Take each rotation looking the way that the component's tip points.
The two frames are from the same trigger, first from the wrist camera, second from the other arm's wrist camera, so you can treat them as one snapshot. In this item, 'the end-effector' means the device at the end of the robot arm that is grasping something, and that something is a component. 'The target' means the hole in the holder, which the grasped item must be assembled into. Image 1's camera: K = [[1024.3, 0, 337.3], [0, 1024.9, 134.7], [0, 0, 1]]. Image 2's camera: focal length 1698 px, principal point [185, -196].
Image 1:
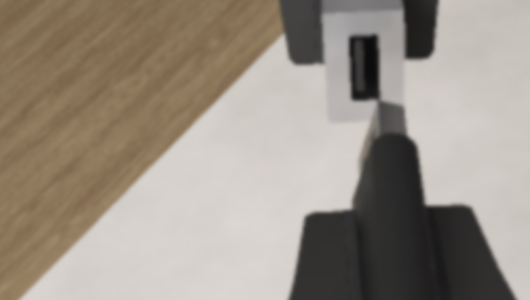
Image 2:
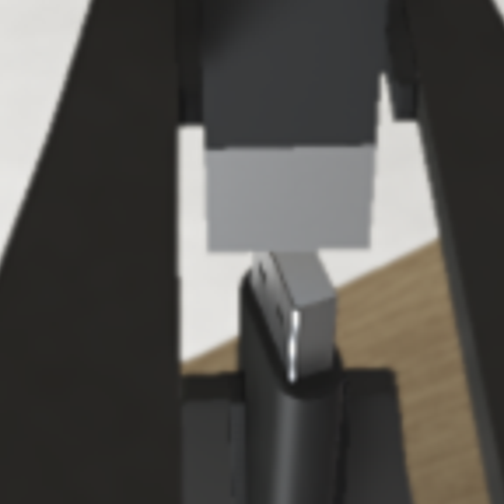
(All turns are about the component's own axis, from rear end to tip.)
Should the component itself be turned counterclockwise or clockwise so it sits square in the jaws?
counterclockwise

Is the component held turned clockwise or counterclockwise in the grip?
clockwise
